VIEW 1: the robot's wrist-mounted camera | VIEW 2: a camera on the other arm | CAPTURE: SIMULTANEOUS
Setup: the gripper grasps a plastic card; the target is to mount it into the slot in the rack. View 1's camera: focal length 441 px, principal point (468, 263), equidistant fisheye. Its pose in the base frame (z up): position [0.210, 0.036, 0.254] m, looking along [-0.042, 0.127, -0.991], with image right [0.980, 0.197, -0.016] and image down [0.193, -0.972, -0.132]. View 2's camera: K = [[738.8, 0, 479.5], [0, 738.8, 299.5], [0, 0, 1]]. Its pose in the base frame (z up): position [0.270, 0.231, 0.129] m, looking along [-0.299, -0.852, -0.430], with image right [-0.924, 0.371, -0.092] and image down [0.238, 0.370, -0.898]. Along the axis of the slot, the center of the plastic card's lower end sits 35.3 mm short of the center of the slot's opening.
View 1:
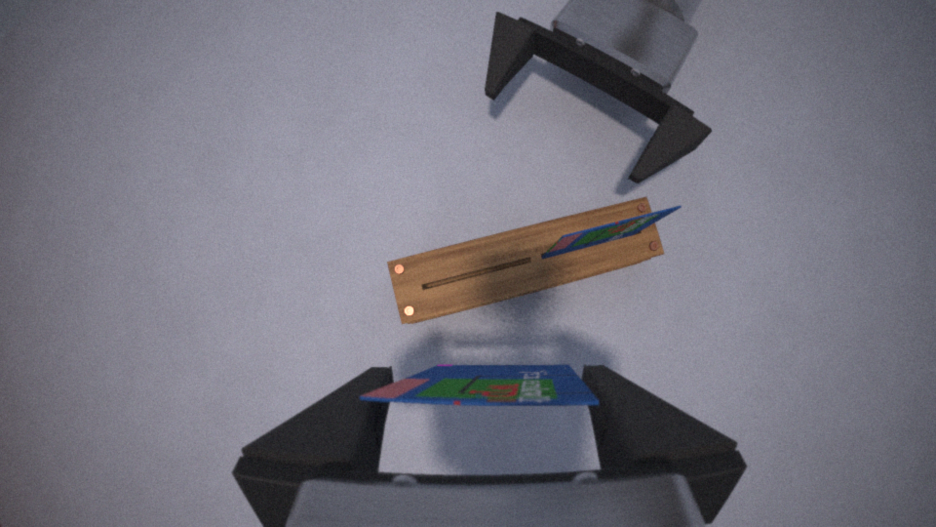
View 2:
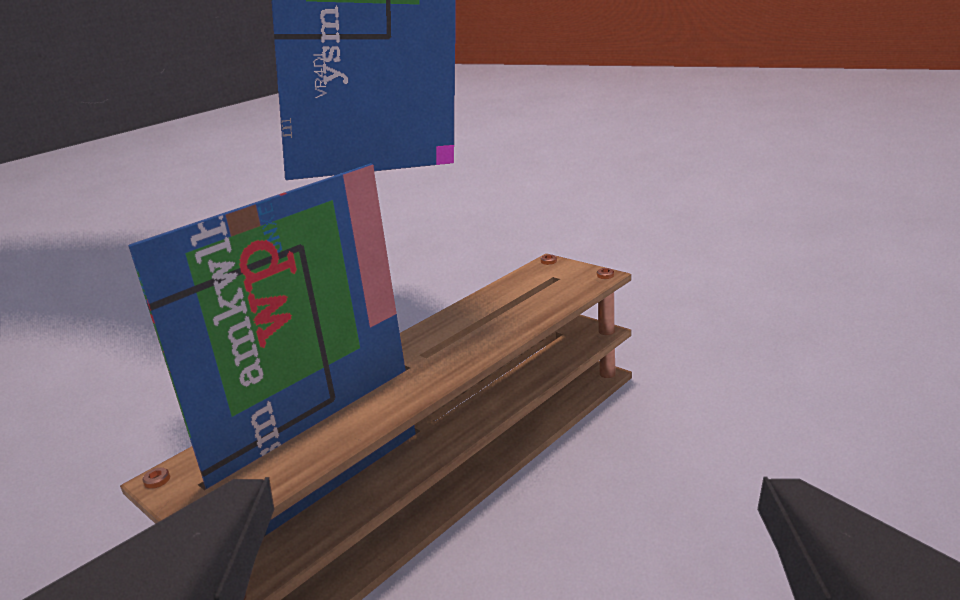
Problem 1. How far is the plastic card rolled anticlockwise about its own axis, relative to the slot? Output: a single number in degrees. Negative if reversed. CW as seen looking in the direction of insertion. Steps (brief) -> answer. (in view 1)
Across its lower end, its midline runs from (442, 365) to (565, 365)
Matched to the slot, that would run from (444, 380) to (563, 350)
So it's rolled about 14° clockwise
=> -14
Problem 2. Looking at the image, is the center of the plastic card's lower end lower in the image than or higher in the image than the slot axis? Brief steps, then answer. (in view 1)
Lower end at (503, 366), slot at (476, 273)
Gap along the axis ≈ 35.3 mm
Pushed straight in, it lands at (498, 359)
Its miss has a component of 86.1 px toward the bottom of the picture
Scale that way ≈ 2.04 px/mm
Offset = 86.1 / 2.04 = 42.2 mm
=> Lower
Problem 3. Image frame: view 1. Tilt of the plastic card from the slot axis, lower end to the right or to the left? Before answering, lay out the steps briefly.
Lower end at (503, 366)
50 mm back along its center line: (491, 382)
If it were straight, that would be at (513, 382)
The difference has a component of 22.5 px to the left
At about 3.34 px/mm, that's 22.5 / 3.34 = 6.7 mm
Its back end leans asin(6.7 / 50) = 8° that way, so its lower end points to the right
=> Right
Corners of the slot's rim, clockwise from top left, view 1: (421, 284), (530, 256), (531, 262), (422, 290)
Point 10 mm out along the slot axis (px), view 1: (476, 271)
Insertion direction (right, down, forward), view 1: [0.02, 0.13, 0.99]
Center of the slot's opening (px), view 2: (495, 314)
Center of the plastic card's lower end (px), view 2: (374, 171)
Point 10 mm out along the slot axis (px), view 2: (492, 281)
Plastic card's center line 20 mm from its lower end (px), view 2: (372, 101)
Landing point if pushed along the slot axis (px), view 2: (391, 280)
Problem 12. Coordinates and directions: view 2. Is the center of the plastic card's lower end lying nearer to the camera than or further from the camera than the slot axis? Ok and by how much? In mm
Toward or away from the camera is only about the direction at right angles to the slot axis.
32.6 mm further
